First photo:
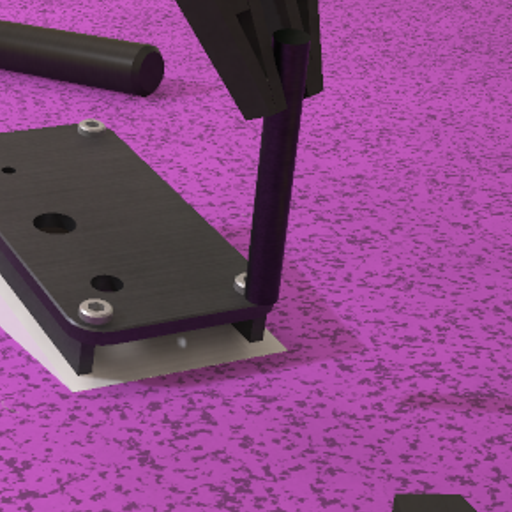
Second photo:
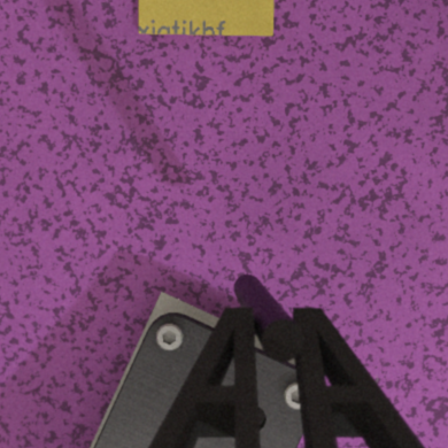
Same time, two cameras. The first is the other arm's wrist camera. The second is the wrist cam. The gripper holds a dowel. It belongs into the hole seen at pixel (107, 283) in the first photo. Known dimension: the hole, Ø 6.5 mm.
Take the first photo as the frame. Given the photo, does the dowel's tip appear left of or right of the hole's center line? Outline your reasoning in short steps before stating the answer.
Leading end at (261, 295), hole at (107, 283)
Gap along the axis ≈ 11.9 mm
Pushed straight in, it lands at (252, 351)
Its miss has a component of 152.9 px right
Scale that way ≈ 5.36 px/mm
Offset = 152.9 / 5.36 = 28.5 mm
So: right
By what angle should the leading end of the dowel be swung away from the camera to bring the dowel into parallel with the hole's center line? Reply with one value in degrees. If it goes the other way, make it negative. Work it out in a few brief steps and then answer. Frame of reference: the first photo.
If it were straight, the dowel would be seen about 60° from end-on
It's seen about 56° from end-on
Its back end leans 60 - 56 = 4° towards the camera, so its leading end points away from the camera
So: -4
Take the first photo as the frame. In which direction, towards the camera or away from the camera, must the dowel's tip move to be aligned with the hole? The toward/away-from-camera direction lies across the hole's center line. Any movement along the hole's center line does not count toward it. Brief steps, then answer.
The first photo: leading end at (261, 295), hole at (107, 283)
The second photo: leading end at (247, 288), hole at (252, 419)
Let g be the gap along the axis, d the offset away from the first photo's camera, and s the offset to the right in the first photo
s ≈ 28.5 mm
In the first photo it looks 0.8 mm out along the axis: 0.86 g + 0.51 d - 0.03 s = 0.8
In the second photo it looks 1.7 mm across the axis (right is positive): -0.89 d - 0.46 s = 1.7
Solving: g = 11.8 mm, d = -16.6 mm
So: away
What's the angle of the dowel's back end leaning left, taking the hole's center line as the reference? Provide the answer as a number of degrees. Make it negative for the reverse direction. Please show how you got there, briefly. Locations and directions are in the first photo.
Leading end at (261, 295)
50 mm back along its center line: (291, 40)
If it were straight, that would be at (303, 34)
The difference has a component of 12.5 px left
At about 6.25 px/mm, that's 12.5 / 6.25 = 2.0 mm
Its back end leans asin(2.0 / 50) = 2° that way, so its leading end points right
So: 2
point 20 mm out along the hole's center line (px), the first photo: (116, 192)
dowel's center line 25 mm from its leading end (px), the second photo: (261, 308)
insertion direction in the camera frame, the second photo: [0.00, 0.01, 1.00]
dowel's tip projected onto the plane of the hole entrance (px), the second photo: (246, 280)
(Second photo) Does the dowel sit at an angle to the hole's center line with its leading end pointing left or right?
left
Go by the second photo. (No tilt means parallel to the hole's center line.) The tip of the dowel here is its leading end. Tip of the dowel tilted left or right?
Left
